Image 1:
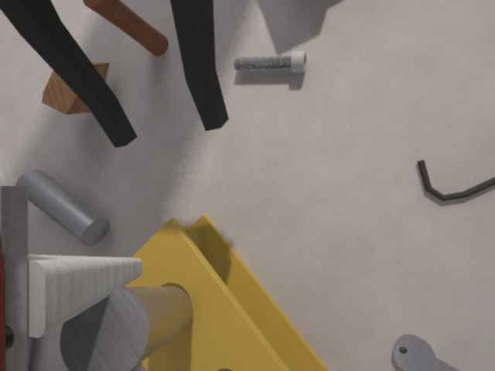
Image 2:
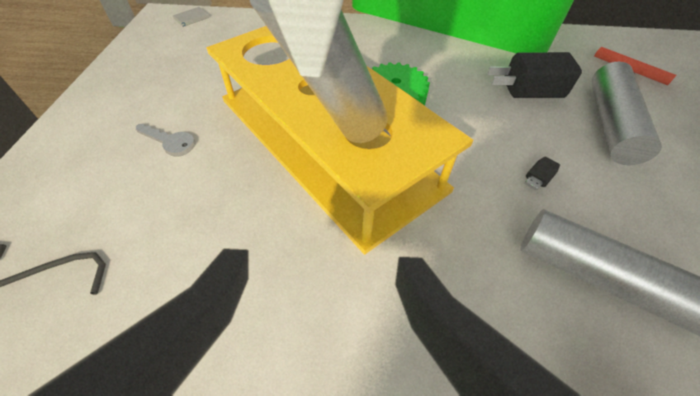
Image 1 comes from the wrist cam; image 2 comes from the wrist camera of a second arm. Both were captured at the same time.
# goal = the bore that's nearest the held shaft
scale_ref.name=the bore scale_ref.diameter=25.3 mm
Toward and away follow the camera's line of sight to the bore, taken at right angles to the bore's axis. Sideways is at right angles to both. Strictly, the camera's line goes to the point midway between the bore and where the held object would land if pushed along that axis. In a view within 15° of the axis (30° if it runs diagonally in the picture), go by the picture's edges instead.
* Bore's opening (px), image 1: (172, 305)
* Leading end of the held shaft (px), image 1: (169, 310)
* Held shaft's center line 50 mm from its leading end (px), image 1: (139, 321)
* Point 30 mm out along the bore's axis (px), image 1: (135, 327)
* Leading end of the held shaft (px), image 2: (363, 121)
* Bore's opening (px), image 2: (368, 131)
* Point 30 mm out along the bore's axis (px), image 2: (372, 81)
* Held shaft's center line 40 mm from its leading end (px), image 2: (334, 69)
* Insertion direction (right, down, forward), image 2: [0.00, 0.60, 0.80]
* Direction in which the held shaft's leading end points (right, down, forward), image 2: [0.37, 0.34, 0.87]
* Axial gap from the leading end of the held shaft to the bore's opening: 7 mm
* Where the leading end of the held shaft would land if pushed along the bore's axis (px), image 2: (363, 131)
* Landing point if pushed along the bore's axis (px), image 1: (176, 306)
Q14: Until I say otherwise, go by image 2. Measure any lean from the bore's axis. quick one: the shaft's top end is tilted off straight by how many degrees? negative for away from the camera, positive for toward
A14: +18°
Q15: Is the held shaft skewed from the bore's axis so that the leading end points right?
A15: Yes
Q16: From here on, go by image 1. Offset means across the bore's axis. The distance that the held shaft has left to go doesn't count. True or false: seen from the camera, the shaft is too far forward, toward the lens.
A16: True
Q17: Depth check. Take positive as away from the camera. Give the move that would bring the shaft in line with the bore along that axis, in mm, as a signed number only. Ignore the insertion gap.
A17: +2
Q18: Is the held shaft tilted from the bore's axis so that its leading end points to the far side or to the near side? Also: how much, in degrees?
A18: Far side, 26°
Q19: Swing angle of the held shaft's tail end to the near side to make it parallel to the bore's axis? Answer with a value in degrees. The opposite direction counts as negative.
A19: -26
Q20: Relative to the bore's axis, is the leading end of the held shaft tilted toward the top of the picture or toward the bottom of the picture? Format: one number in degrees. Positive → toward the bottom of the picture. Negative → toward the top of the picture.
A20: 3
